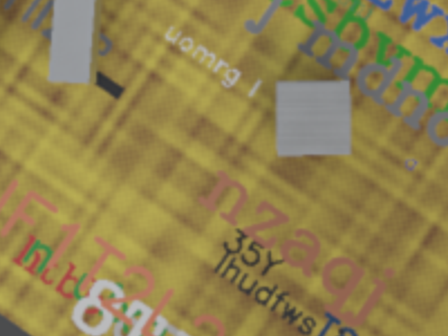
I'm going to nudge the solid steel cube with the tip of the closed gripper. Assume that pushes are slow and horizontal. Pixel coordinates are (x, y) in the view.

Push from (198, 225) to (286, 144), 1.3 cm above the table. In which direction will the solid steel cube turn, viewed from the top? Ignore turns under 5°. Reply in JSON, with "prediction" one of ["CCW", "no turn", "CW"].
{"prediction": "no turn"}
